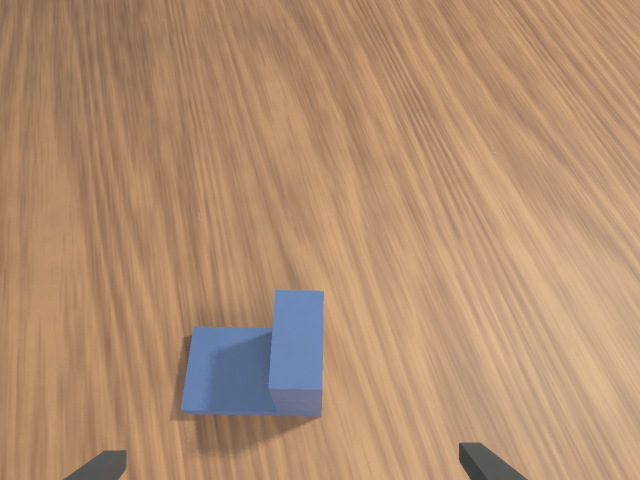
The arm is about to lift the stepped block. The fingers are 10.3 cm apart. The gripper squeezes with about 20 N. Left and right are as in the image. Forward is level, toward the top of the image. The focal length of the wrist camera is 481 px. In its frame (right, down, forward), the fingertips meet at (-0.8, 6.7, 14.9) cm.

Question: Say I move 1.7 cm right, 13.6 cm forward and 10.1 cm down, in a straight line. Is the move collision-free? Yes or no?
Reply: Yes

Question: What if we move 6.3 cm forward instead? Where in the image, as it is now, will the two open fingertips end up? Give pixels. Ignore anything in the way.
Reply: (160, 274) and (434, 269)
